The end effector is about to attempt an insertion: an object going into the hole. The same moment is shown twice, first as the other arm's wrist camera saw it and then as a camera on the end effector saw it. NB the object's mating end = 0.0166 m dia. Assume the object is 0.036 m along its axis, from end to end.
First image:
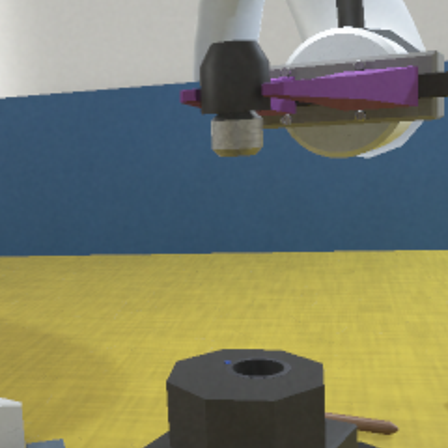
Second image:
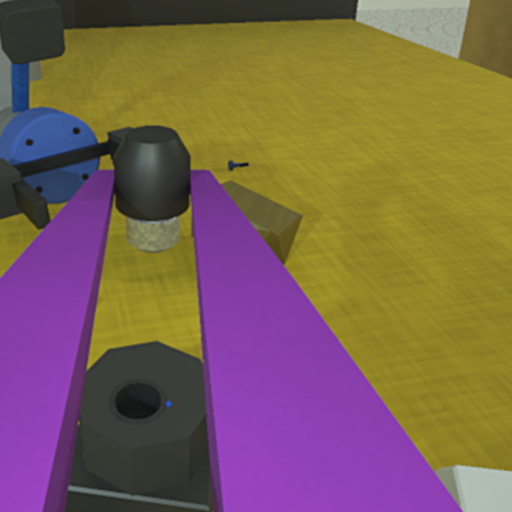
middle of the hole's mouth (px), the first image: [258, 367]
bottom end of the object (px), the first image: [237, 155]
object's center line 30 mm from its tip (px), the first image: [234, 61]
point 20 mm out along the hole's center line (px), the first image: [255, 309]
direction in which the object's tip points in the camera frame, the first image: [0.06, 0.99, 0.16]
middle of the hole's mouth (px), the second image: [138, 400]
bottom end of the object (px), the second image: [153, 243]
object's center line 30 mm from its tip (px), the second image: [152, 153]
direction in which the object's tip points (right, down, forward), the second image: [0.00, 0.92, 0.39]
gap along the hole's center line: 70.2 mm
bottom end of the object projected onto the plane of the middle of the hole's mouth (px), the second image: [154, 413]
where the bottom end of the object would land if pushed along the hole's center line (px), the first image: [246, 360]

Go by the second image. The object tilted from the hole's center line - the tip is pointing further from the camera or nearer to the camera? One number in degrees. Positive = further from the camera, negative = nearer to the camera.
0

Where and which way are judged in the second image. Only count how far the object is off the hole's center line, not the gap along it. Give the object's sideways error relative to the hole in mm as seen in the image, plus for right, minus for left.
+5.7 mm

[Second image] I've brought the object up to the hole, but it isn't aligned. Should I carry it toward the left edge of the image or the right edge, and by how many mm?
The left edge, 5.7 mm

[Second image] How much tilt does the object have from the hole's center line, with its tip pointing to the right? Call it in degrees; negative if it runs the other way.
0

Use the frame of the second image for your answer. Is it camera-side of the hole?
Yes.

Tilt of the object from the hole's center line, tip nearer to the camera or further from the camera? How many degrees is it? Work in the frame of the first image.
0 degrees
